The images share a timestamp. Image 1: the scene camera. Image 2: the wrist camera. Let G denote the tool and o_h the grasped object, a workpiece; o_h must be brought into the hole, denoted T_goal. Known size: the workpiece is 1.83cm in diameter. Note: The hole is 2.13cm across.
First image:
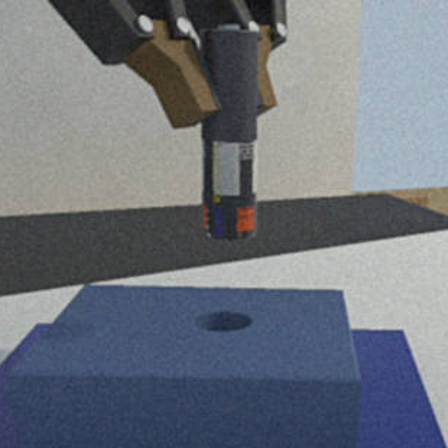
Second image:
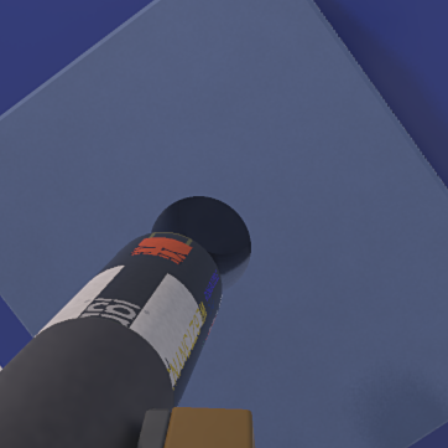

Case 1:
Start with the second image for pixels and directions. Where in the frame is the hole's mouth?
(200, 246)
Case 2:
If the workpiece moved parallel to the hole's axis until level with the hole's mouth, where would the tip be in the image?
(205, 225)
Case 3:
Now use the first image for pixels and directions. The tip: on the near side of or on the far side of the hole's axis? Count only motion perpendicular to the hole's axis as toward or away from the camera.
Near side
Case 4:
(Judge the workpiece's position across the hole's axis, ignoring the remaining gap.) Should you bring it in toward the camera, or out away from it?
Out away from it
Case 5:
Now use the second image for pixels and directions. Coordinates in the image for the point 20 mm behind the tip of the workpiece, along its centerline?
(125, 347)
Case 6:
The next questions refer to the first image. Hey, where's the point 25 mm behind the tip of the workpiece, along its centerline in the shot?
(229, 160)
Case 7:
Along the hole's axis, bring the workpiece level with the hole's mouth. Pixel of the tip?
(230, 324)
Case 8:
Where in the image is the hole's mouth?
(223, 321)
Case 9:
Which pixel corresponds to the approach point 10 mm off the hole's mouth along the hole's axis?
(222, 294)
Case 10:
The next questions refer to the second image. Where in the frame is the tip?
(165, 288)
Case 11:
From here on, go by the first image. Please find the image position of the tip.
(229, 234)
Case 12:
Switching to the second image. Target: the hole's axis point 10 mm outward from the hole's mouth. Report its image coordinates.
(189, 263)
